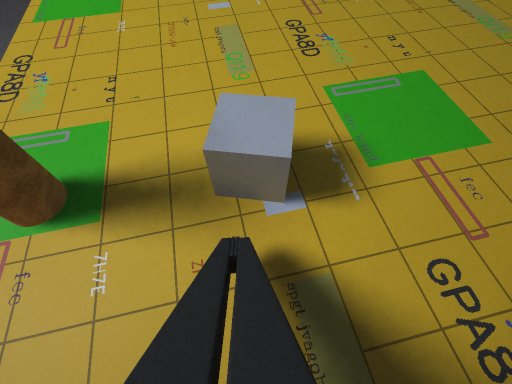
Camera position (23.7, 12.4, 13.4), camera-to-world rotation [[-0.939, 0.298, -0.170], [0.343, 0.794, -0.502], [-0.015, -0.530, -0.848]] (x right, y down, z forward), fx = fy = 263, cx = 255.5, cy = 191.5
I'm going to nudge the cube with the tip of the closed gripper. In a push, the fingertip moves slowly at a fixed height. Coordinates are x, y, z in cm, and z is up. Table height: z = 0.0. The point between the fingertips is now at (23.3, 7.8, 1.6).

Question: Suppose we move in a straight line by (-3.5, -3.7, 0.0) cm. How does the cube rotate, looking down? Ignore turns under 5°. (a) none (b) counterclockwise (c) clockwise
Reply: b
